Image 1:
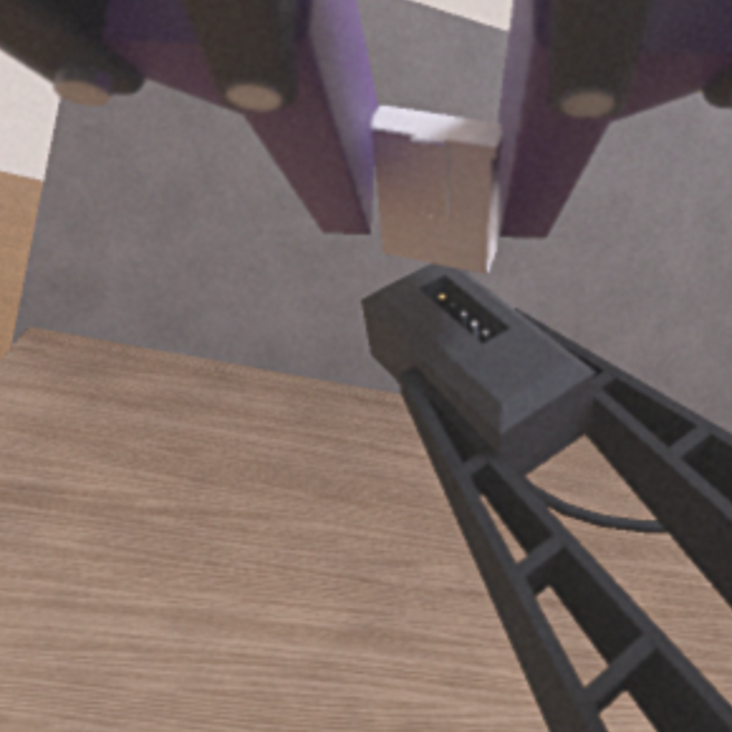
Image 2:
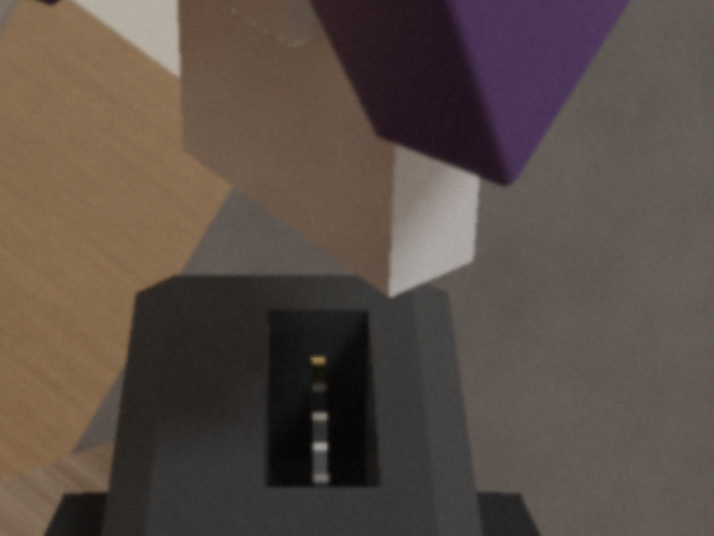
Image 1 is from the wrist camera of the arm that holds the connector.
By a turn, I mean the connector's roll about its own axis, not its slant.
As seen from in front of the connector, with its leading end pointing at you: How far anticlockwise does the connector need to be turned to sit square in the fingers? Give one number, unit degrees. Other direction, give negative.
-15.2
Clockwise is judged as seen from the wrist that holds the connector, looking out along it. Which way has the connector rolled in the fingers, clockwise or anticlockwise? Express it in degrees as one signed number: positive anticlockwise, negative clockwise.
-15.2
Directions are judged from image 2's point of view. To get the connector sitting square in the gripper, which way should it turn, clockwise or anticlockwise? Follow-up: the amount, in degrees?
15.2 degrees anticlockwise
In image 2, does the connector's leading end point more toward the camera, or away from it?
Away
